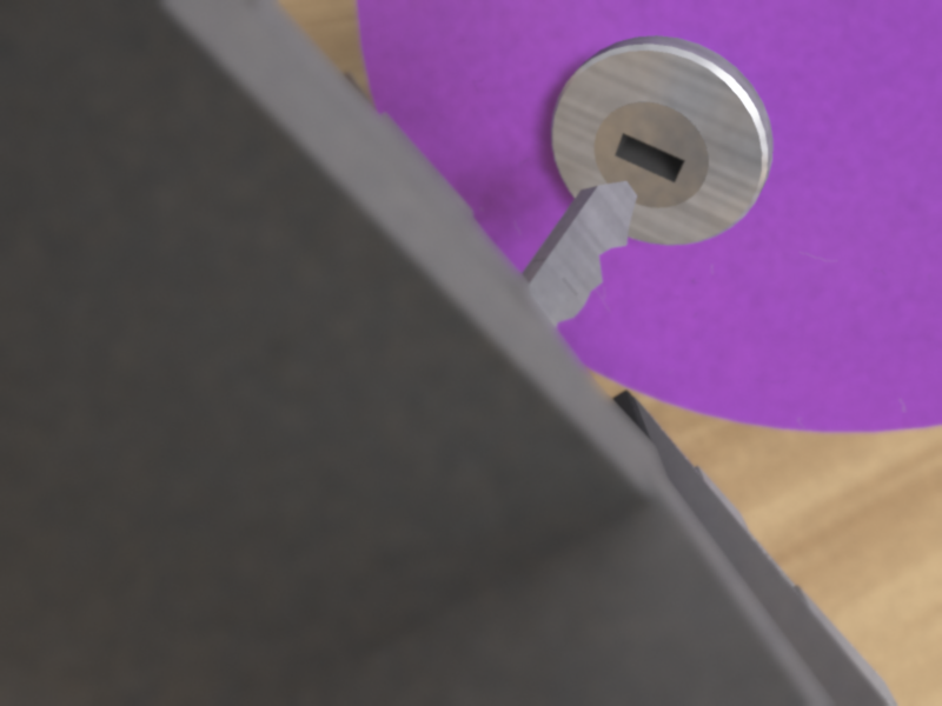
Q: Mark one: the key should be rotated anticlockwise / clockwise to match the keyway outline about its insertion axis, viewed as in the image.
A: anticlockwise
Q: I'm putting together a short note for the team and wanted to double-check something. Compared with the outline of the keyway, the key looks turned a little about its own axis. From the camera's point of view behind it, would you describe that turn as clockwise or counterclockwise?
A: Clockwise
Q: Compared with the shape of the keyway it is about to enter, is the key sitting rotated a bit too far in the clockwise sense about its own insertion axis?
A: Yes
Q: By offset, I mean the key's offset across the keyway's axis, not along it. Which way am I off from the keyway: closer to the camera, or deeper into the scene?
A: Closer to the camera.
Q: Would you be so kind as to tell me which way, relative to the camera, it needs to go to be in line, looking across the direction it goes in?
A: Away from the camera
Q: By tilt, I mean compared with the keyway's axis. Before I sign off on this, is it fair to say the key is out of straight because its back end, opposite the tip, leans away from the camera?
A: Yes
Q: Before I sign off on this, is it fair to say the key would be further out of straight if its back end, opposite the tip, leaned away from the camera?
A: Yes
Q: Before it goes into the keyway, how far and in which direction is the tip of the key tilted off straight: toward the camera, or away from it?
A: 13.3° toward the camera
